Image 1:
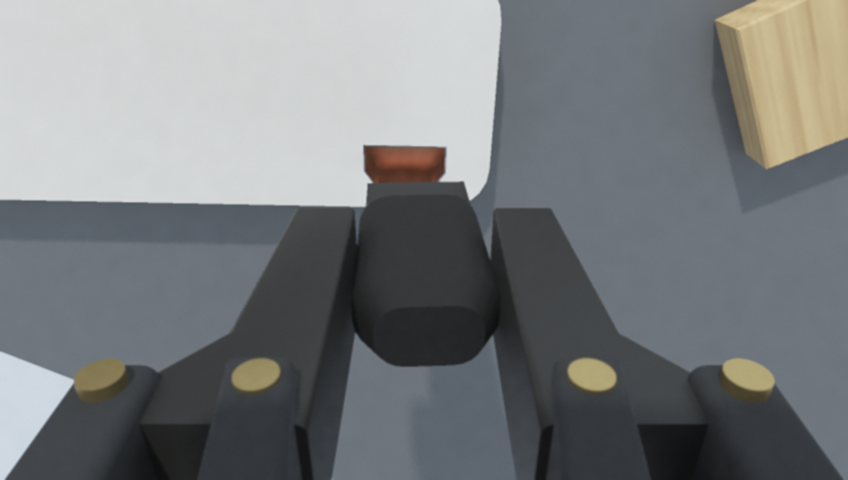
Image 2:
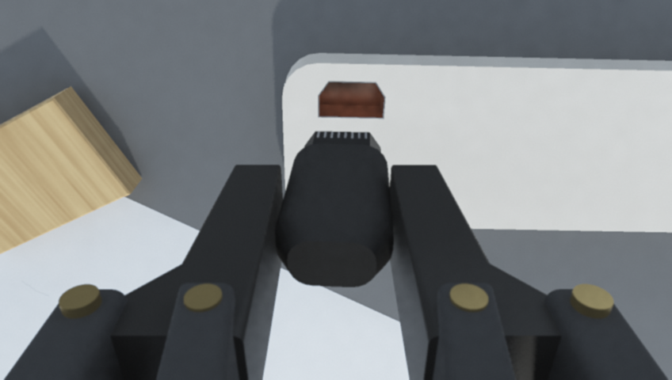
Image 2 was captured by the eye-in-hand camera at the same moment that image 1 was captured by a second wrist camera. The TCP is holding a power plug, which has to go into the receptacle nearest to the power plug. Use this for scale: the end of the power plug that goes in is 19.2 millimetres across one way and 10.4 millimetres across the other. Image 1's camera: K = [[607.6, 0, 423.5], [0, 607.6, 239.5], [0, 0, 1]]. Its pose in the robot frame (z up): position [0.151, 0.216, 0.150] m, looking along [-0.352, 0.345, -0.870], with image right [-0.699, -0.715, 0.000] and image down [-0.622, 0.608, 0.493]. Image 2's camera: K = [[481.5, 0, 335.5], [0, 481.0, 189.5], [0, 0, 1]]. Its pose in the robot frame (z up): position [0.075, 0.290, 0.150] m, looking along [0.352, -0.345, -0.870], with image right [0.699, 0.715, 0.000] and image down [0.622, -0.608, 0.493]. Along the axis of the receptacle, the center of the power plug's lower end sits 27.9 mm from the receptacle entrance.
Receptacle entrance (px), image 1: [404, 167]
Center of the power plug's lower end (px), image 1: [415, 205]
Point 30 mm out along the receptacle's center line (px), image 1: [400, 225]
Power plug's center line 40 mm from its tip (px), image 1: [427, 319]
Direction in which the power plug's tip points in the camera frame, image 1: [-0.05, -0.46, 0.89]
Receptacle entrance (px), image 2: [351, 100]
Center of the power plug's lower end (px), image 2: [342, 149]
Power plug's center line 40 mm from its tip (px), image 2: [333, 249]
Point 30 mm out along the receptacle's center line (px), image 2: [355, 140]
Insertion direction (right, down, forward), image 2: [0.00, -0.49, 0.87]
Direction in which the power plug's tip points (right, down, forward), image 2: [0.05, -0.52, 0.85]
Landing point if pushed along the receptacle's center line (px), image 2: [341, 111]
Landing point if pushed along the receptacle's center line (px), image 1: [417, 154]
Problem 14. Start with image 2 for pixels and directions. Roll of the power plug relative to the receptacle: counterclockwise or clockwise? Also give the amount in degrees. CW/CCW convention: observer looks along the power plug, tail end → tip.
Counterclockwise, 1°
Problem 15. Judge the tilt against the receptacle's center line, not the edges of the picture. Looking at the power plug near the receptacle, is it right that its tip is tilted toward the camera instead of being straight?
Yes
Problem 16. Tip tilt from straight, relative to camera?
2° toward the camera.
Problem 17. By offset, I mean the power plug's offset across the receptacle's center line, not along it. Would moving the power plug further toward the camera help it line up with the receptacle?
Yes
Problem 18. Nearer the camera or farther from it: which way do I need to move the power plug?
Nearer the camera.
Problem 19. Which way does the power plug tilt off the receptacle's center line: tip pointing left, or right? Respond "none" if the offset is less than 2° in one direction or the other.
Right
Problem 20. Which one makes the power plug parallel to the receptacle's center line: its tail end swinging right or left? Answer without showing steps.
Right
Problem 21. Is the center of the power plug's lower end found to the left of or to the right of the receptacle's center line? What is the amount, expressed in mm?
Left, 3.3 mm
